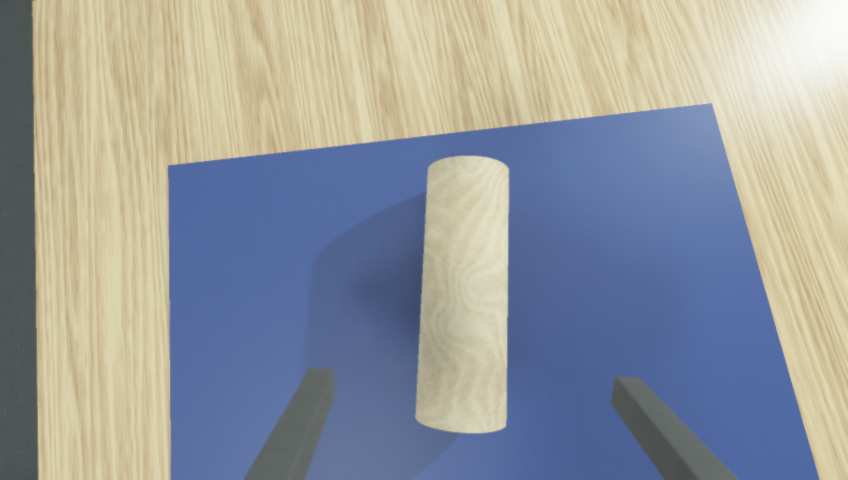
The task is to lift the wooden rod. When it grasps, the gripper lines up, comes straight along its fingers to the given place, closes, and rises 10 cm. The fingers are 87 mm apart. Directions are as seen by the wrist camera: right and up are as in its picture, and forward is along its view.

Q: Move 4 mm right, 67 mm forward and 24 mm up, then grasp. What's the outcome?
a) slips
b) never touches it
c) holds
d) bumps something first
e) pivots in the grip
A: c

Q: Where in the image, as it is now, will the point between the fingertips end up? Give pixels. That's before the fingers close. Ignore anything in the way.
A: [463, 286]

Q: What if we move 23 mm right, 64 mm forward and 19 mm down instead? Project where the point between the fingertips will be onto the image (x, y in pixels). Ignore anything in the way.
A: [505, 375]

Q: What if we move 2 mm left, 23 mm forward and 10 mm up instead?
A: [460, 336]

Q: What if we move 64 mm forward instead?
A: [456, 336]

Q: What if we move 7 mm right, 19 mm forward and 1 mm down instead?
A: [485, 371]

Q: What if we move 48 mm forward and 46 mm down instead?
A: [459, 450]

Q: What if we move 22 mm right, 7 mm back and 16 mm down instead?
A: [549, 448]

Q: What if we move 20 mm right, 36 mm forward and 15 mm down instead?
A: [510, 390]
